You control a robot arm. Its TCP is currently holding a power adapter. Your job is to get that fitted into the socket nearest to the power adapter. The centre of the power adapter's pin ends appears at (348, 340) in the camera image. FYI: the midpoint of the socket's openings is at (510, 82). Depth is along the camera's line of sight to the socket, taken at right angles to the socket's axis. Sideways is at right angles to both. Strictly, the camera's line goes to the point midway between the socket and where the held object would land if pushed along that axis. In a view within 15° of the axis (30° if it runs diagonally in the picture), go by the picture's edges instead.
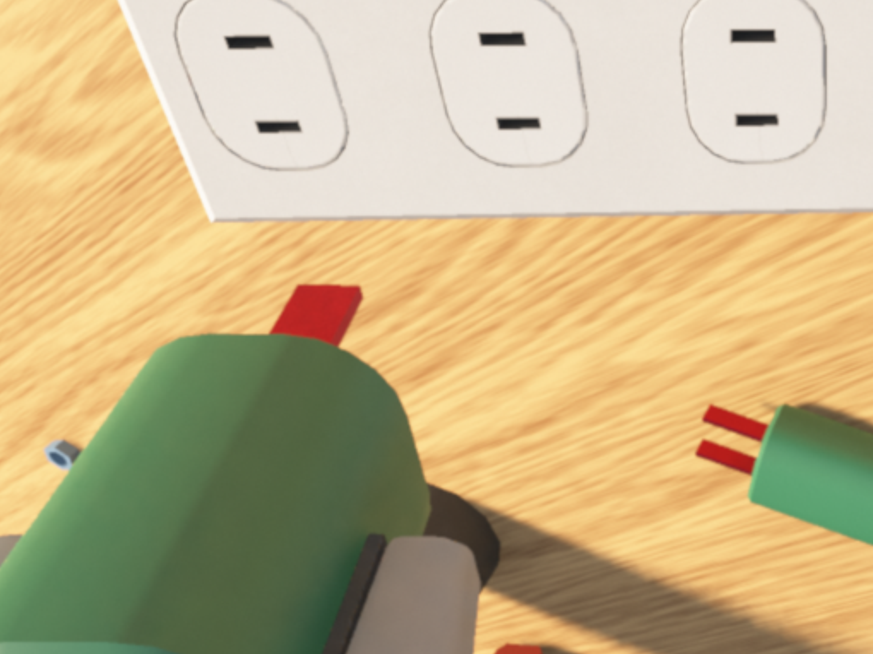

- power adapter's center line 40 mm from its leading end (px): (210, 617)
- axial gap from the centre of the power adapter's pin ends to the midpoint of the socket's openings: 69 mm
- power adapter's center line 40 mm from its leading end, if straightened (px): (211, 616)
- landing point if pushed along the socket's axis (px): (474, 84)

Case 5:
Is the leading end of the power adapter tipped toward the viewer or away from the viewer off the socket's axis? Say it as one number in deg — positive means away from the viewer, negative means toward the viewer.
0

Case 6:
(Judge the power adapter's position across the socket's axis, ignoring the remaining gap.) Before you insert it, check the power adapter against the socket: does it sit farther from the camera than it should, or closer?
Farther

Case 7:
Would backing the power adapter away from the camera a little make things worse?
Yes

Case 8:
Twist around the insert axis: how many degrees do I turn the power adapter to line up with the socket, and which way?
2°, counterclockwise

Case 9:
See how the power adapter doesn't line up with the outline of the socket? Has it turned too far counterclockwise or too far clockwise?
clockwise

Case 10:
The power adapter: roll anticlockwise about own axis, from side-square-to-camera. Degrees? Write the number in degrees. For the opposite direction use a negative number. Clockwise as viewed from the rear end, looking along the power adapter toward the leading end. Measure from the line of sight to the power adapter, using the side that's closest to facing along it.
34
